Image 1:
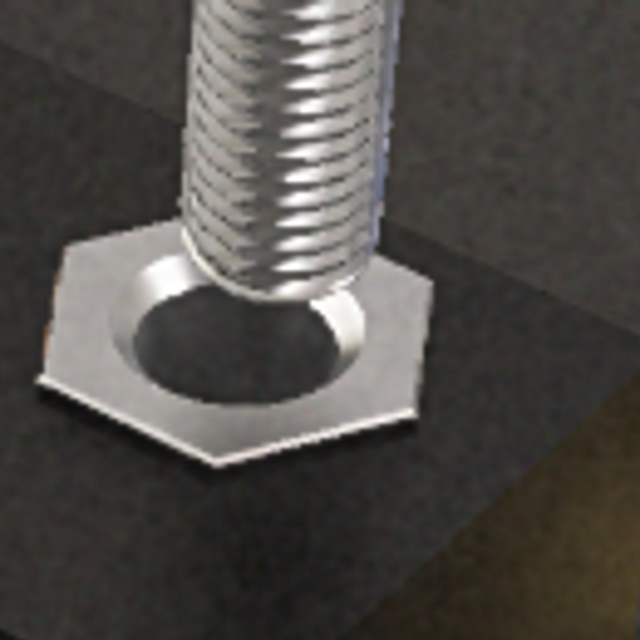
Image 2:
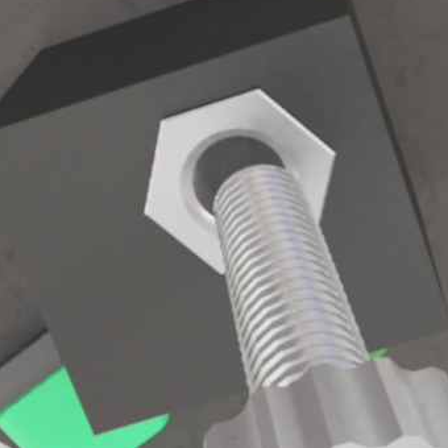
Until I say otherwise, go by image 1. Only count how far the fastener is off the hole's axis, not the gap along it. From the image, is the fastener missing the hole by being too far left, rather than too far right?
No

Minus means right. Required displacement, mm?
3.0 mm

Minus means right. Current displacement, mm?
-3.0 mm

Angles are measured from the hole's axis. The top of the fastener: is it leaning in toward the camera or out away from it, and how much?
In toward the camera, 11.0 degrees

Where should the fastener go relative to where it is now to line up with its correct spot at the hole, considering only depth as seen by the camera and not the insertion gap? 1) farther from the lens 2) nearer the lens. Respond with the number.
1

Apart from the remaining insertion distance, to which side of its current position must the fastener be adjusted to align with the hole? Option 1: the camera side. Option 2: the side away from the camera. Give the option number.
2

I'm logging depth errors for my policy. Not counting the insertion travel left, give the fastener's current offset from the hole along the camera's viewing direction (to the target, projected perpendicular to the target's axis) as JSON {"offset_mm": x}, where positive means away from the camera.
{"offset_mm": -2.6}
